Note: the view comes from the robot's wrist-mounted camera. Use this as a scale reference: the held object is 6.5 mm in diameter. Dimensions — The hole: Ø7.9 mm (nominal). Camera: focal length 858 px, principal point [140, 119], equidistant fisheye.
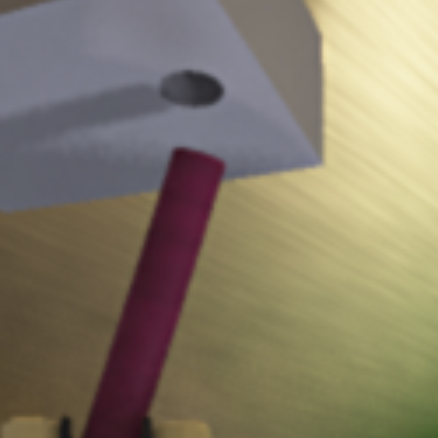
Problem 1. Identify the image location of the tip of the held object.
[199, 156]

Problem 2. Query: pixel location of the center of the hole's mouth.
[191, 89]

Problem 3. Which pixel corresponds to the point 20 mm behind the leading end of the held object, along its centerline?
[147, 322]

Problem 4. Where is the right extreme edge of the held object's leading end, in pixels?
[226, 164]

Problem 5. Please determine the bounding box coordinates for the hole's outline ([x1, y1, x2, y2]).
[158, 70, 224, 107]

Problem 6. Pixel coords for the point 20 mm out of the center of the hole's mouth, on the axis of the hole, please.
[177, 241]

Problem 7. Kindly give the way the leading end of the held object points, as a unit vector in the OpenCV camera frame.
[0.30, -0.93, 0.22]

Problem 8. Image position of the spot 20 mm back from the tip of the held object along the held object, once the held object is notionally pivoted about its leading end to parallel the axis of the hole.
[185, 320]

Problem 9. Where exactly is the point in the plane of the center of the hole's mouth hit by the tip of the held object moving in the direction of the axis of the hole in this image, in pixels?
[204, 92]

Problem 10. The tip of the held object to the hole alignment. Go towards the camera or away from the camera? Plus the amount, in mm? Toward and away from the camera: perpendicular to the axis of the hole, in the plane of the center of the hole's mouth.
0.4 mm towards

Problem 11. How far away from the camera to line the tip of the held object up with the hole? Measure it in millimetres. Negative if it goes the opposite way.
-0.4

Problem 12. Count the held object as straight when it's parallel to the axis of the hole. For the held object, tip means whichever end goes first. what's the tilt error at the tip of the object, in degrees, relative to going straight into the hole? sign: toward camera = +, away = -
+18.2°

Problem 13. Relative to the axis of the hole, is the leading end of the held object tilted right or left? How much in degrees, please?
11.8° right

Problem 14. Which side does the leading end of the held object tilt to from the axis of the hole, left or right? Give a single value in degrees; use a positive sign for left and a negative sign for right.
-11.8
